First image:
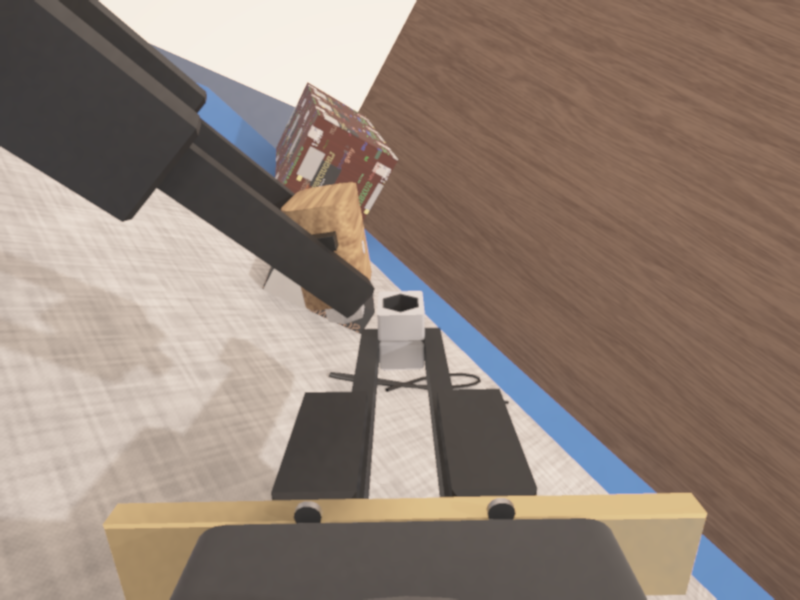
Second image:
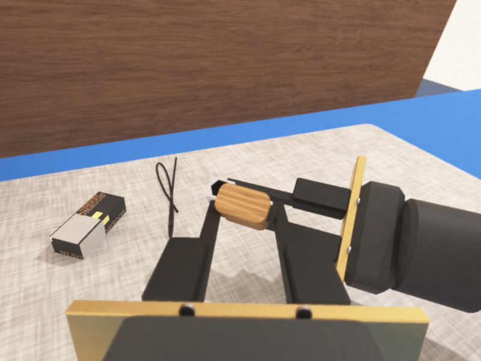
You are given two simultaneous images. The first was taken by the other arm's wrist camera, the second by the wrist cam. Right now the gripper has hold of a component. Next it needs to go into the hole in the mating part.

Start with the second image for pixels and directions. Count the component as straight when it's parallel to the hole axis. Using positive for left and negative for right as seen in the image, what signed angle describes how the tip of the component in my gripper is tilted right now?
-7°

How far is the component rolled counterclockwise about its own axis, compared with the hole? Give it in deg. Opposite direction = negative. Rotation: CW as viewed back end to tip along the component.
0

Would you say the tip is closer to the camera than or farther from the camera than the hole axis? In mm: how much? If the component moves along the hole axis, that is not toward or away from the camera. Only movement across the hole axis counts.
Closer, 27.2 mm

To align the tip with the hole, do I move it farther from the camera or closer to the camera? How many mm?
Farther, 27.2 mm

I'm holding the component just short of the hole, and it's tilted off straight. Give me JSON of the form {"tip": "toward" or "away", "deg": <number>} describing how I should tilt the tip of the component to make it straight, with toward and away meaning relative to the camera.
{"tip": "toward", "deg": 5}
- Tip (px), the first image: [346, 315]
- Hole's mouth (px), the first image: [400, 302]
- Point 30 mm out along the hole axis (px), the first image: [399, 221]
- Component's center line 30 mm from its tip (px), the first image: [325, 216]
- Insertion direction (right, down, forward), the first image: [0.02, 0.89, 0.46]
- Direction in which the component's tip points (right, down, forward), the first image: [0.15, 0.91, 0.40]
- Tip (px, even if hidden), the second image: [249, 215]
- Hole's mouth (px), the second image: [220, 188]
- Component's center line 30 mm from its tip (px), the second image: [243, 204]
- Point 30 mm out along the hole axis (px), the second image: [215, 170]
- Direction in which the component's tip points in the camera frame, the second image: [0.14, 0.32, 0.94]
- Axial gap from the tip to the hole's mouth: 10.4 mm
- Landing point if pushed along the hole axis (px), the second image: [249, 220]
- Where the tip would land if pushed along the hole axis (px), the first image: [349, 345]

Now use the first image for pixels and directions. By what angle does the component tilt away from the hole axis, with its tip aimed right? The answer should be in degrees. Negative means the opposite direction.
7

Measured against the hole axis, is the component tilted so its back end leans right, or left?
Left

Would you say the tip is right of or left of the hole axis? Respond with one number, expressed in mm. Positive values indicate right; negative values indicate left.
-17.5

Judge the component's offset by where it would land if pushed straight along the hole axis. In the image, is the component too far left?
Yes
